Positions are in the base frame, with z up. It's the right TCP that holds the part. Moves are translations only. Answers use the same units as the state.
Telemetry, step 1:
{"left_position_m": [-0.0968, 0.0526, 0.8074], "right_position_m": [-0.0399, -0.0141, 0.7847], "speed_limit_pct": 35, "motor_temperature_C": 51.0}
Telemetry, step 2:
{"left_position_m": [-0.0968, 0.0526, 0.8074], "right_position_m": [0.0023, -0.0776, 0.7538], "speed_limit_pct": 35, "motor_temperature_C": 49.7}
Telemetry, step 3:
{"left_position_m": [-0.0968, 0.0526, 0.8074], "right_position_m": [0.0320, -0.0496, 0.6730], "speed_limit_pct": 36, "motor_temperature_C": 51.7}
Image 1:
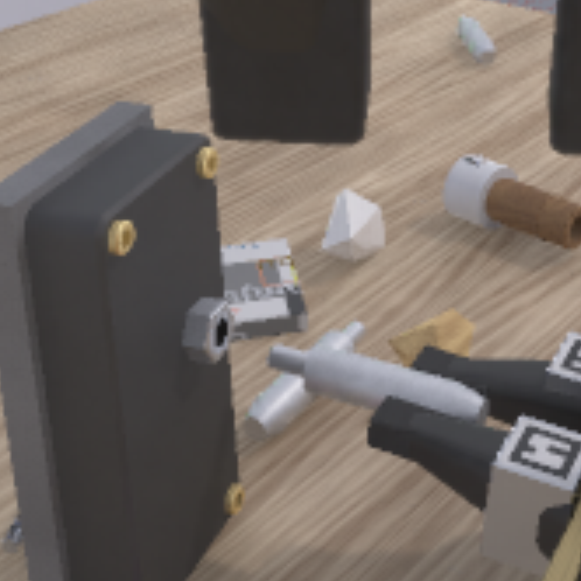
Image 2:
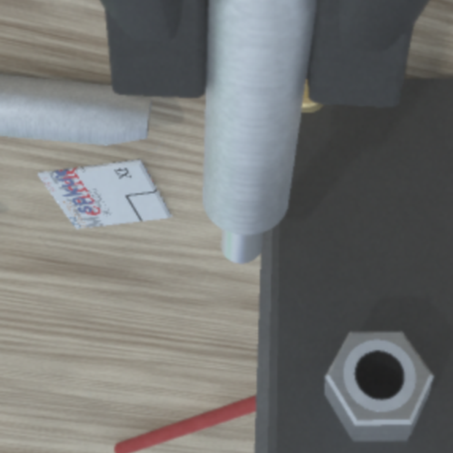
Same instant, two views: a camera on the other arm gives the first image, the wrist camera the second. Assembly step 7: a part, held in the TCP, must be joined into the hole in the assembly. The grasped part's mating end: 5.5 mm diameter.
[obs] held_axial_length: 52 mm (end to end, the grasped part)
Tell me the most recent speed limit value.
36%

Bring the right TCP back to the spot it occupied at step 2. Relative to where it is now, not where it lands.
[-0.0297, -0.0280, 0.0808]
